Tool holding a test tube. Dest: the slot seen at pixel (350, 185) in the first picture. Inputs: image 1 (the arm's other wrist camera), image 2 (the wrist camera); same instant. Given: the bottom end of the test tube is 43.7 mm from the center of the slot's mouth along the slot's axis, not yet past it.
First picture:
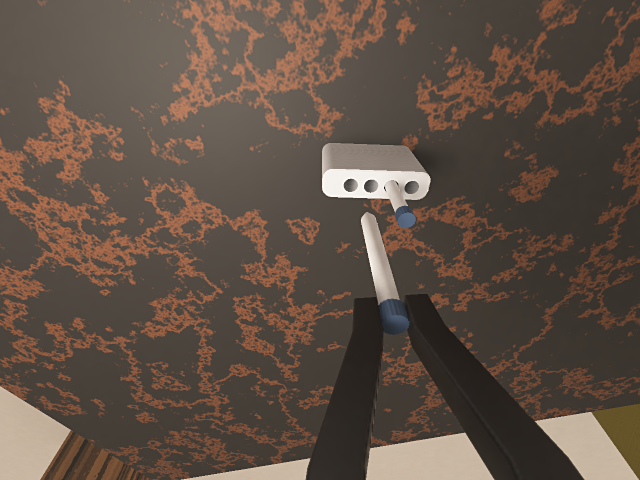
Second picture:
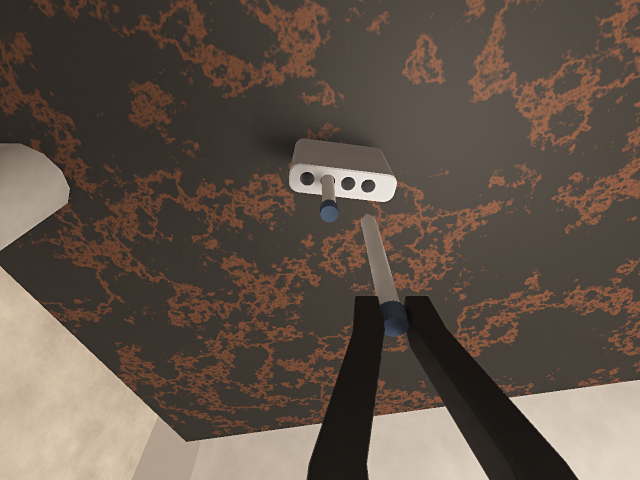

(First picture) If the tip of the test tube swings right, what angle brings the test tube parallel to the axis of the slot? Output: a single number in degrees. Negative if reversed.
0
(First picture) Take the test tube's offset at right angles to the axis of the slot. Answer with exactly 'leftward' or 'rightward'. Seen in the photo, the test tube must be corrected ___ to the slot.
leftward
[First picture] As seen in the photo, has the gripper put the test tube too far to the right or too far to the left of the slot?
It has put it too far to the right.
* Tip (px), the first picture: (366,213)
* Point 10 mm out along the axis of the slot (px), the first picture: (351,191)
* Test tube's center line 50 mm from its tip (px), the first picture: (379,263)
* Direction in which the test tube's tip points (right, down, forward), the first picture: [0.00, -0.56, 0.83]
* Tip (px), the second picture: (366,215)
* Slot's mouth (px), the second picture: (368,186)
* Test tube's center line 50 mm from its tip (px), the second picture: (379,265)
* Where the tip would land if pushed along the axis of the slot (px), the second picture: (359,186)
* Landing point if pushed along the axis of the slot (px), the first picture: (359,184)
